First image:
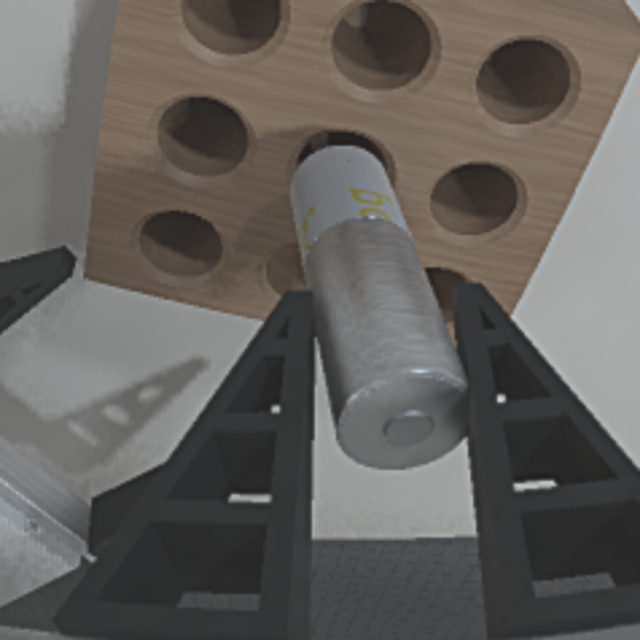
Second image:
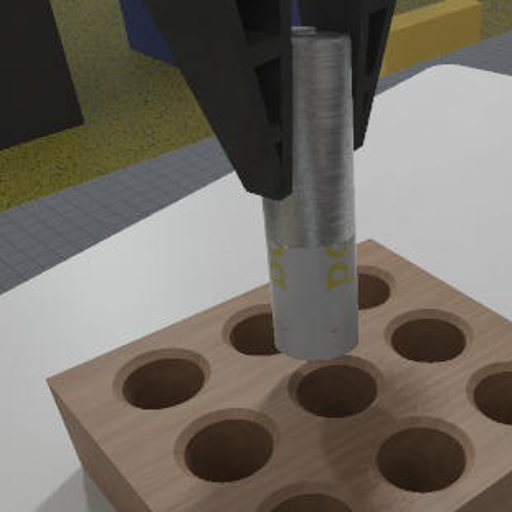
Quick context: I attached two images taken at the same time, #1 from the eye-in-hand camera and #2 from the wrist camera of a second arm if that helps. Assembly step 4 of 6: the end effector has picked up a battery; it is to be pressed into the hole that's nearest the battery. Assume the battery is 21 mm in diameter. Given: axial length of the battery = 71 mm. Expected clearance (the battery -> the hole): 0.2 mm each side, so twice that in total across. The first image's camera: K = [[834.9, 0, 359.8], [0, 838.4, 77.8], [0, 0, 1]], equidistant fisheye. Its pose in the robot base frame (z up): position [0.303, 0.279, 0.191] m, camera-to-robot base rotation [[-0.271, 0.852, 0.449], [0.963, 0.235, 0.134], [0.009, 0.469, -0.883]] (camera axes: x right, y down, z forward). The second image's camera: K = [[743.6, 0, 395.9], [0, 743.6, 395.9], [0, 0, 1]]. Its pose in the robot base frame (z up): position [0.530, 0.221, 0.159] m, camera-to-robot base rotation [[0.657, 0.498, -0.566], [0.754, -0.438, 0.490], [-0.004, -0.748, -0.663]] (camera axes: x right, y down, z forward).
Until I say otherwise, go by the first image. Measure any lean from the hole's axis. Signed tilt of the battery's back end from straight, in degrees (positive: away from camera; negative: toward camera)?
-6°

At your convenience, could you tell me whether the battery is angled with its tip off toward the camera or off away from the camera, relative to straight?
Away

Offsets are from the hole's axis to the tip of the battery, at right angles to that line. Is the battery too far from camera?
No

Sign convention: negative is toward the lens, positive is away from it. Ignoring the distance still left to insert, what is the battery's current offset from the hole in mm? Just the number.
-5

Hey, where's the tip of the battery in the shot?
[339, 188]

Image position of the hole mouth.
[341, 175]

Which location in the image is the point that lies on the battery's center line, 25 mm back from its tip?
[357, 253]

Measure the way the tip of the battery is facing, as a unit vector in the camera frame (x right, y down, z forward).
[-0.16, -0.38, 0.91]

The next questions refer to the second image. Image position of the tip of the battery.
[317, 342]

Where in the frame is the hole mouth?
[336, 384]

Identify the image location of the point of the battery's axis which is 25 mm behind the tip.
[311, 247]

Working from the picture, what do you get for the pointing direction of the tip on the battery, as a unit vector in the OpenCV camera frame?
[0.00, 0.86, 0.52]

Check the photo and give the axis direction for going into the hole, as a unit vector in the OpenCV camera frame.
[0.00, 0.75, 0.66]

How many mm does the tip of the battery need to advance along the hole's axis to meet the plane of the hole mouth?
12 mm

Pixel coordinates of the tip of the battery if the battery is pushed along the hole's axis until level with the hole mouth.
[320, 378]

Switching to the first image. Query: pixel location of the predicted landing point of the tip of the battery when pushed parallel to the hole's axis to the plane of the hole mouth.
[339, 157]

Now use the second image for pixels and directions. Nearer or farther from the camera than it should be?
farther

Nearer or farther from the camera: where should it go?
nearer

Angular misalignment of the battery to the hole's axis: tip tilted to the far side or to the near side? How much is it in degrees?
Near side, 10°

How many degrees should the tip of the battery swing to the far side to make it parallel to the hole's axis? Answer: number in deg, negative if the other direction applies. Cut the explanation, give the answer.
+10
